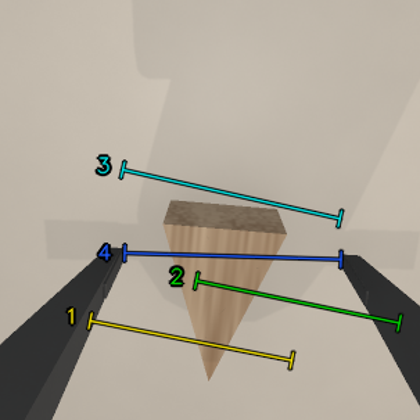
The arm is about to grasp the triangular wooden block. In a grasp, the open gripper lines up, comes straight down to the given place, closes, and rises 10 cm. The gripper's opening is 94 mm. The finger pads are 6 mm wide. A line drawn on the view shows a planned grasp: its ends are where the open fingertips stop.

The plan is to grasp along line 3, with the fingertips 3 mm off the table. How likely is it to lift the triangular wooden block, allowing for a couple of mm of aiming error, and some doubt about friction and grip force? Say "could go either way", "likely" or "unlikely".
unlikely
